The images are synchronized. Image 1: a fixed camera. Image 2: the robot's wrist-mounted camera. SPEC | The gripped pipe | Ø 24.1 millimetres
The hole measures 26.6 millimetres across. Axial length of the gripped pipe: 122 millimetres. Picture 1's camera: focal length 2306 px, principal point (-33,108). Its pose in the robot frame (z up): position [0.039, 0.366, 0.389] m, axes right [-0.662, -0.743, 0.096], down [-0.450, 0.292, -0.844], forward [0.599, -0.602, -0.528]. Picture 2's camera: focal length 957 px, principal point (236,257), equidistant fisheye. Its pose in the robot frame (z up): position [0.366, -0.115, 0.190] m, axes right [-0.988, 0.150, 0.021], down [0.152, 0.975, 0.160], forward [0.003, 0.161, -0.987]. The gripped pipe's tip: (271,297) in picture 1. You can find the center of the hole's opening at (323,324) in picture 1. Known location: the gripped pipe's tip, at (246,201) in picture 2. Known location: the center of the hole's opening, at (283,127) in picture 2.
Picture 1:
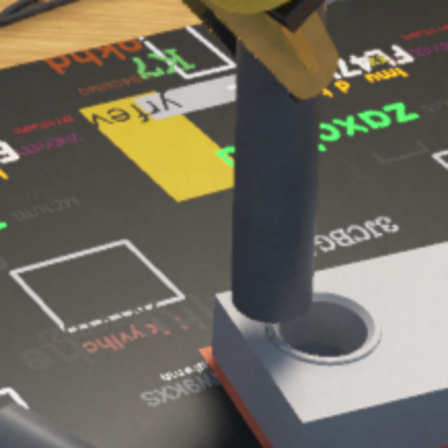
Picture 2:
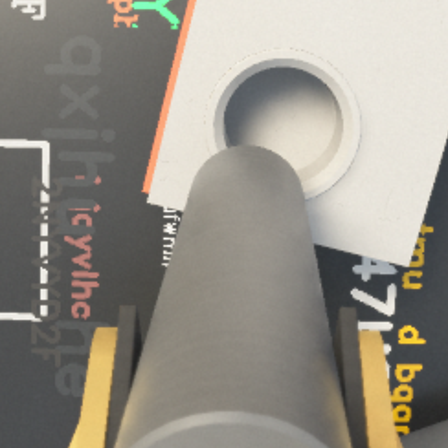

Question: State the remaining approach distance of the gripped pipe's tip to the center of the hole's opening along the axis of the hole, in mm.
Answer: 11.0 mm

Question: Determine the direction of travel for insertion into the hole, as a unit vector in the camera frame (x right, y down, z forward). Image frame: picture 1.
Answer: [0.01, 0.83, 0.56]

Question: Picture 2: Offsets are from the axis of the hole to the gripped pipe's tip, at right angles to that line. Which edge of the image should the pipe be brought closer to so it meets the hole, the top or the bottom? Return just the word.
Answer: top

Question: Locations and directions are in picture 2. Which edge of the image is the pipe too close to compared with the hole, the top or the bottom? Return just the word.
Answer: bottom

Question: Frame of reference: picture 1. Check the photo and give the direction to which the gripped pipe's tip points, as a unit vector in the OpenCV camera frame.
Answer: [0.05, 0.82, 0.57]

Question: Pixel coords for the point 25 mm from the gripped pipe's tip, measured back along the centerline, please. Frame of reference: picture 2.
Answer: (244,234)

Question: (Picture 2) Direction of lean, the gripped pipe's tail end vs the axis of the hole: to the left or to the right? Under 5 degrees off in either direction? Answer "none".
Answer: none

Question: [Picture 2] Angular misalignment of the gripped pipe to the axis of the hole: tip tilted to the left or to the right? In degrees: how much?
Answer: 1 degree right

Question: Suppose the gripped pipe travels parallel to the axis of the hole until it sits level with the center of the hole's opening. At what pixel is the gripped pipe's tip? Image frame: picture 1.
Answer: (269,326)

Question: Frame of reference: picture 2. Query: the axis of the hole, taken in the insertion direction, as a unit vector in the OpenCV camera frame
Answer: [0.00, -0.26, 0.97]

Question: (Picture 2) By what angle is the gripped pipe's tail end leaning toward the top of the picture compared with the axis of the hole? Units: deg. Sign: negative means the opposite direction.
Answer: -2

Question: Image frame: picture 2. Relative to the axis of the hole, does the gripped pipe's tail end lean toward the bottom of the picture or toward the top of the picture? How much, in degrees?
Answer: 2 degrees down

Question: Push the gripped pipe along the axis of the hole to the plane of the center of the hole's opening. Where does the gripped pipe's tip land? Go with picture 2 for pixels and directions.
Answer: (246,191)

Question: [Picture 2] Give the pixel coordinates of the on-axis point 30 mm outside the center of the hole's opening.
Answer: (290,148)

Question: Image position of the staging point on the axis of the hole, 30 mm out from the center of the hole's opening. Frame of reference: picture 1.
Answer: (331,243)
